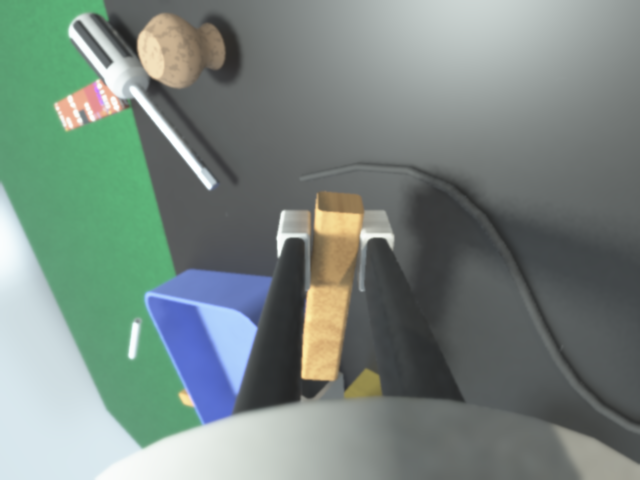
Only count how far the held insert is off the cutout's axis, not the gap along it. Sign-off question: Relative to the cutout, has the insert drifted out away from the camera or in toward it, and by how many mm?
Out away from the camera, 3.1 mm
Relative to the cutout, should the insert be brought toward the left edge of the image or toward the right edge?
It should be brought toward the left edge.
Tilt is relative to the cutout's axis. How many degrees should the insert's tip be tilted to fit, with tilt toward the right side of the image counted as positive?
8.9°
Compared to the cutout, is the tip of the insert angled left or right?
Left.
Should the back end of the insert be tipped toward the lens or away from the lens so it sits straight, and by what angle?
Away from the lens, 2.4°
